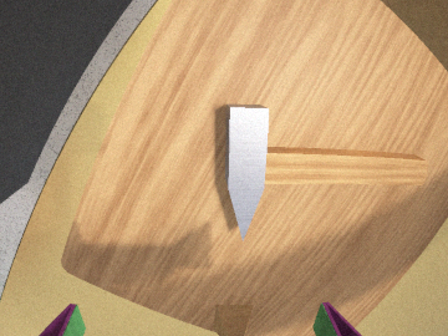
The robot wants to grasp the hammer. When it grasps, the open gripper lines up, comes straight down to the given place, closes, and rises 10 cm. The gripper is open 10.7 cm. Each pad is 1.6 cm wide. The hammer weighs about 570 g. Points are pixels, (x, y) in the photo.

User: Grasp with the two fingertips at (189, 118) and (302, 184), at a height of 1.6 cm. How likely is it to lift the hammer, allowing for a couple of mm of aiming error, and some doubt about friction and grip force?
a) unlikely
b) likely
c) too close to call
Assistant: c
